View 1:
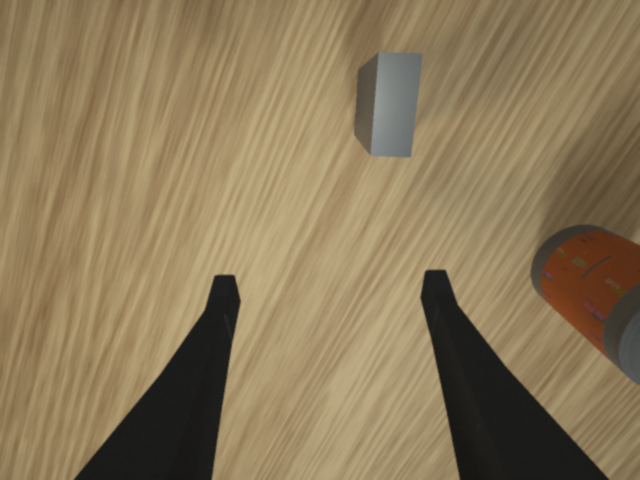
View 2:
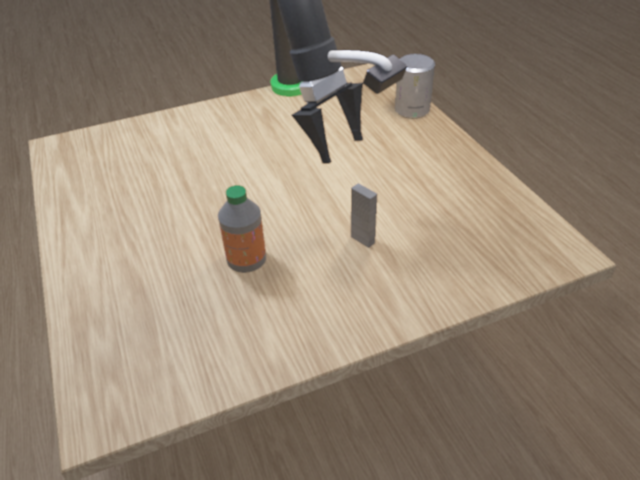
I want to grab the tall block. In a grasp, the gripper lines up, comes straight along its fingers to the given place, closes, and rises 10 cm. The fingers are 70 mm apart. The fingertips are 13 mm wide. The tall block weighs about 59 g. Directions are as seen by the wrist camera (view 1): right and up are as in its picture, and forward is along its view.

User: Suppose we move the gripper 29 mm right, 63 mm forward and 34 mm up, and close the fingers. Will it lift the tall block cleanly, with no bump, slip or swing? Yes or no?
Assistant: No

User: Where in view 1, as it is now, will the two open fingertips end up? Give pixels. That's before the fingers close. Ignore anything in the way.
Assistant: [316, 212] and [446, 208]
